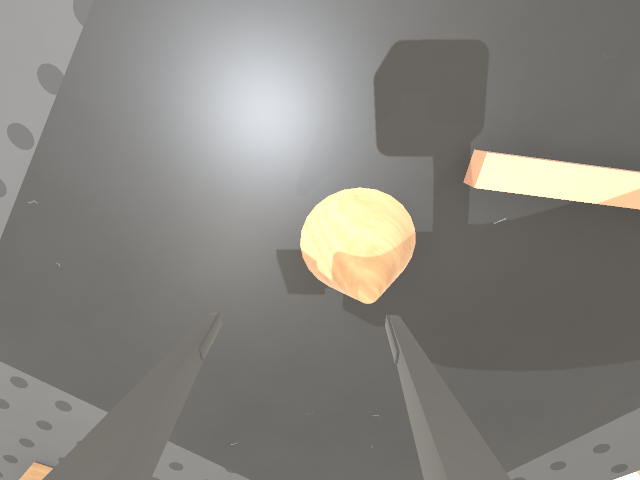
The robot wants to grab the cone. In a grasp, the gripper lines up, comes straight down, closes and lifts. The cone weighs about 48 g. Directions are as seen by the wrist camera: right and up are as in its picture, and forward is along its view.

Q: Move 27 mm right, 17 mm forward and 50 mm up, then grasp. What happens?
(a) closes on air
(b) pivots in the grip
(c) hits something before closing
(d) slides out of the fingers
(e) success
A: a
